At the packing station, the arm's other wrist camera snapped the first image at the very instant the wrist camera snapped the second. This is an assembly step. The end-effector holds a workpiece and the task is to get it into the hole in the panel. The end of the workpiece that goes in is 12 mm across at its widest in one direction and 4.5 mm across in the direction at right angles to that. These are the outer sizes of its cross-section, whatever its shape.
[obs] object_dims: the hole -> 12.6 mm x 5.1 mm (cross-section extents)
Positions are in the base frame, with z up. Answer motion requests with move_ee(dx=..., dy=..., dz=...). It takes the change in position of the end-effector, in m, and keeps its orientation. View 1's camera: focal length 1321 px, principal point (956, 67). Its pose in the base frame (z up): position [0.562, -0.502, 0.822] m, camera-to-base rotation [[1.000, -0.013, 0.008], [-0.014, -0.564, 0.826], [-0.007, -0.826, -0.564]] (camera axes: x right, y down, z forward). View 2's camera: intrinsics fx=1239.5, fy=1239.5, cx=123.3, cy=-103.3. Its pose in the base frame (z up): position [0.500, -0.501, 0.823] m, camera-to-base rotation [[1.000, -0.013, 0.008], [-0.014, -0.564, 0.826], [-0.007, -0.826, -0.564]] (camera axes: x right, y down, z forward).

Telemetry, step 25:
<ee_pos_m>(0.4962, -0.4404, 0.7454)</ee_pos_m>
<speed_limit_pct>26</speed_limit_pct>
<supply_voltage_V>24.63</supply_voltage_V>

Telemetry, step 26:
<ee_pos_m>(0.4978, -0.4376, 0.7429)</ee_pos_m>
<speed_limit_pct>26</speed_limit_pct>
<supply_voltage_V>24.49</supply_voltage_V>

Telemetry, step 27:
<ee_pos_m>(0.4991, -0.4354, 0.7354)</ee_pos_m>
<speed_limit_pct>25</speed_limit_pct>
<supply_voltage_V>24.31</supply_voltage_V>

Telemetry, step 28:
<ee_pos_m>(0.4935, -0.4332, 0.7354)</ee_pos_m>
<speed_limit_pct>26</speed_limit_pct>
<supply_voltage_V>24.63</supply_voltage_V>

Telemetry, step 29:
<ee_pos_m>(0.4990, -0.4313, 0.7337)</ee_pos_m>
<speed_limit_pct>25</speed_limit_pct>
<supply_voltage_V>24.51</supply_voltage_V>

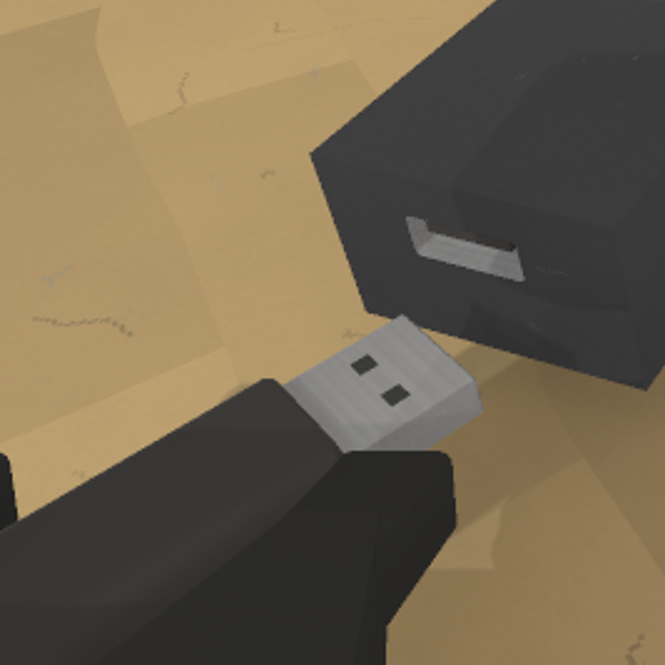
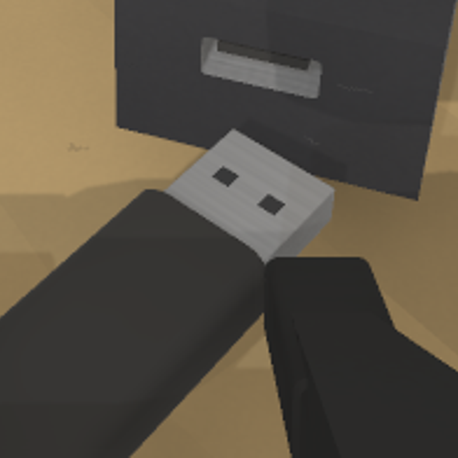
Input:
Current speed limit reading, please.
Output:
25%
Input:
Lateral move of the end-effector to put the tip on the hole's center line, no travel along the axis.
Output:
move_ee(dx=-0.0048, dy=0.0017, dz=0.0028)
